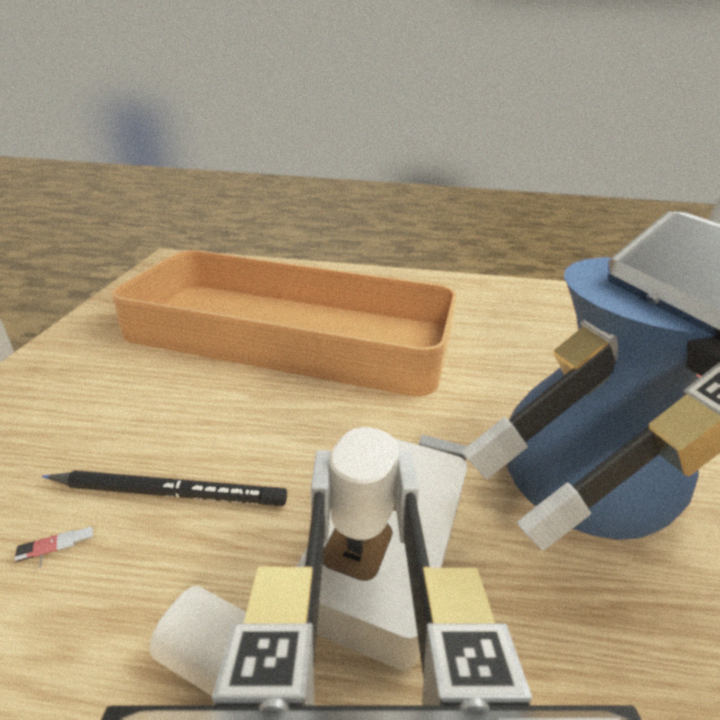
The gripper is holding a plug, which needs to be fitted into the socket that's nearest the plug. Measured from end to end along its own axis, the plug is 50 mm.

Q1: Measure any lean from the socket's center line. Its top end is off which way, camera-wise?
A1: Toward the camera.
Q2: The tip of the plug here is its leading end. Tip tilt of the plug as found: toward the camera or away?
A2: As found, the tip is tilted 3.1° away from the camera.
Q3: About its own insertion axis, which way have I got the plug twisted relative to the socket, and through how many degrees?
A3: Clockwise, through 4.9 degrees.
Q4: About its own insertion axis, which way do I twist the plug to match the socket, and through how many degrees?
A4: Counterclockwise, through 4.9 degrees.
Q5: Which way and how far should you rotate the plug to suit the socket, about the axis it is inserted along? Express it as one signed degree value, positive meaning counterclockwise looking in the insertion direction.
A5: +4.9°
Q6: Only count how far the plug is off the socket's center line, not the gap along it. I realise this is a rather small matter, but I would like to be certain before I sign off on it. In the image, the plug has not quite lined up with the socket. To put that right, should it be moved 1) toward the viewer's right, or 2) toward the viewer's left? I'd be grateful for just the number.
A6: 2
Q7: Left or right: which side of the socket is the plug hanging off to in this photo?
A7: right
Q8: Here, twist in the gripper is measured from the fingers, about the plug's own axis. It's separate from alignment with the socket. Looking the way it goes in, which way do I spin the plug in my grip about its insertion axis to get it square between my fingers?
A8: Counterclockwise
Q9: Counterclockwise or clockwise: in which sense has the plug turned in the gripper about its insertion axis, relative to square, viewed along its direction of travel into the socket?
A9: Clockwise
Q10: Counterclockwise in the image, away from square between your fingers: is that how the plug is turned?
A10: No
